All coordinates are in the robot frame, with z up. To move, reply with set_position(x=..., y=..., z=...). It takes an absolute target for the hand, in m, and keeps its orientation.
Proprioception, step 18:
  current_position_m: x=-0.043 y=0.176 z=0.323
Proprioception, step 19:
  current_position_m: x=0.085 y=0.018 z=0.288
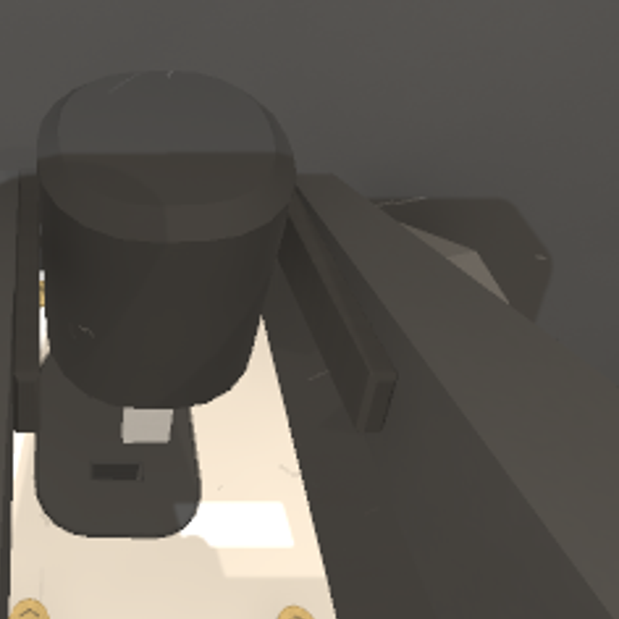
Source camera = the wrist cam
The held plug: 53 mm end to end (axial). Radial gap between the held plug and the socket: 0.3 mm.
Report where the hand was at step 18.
x=-0.043 y=0.176 z=0.323

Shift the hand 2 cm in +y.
set_position(x=0.085, y=0.038, z=0.288)
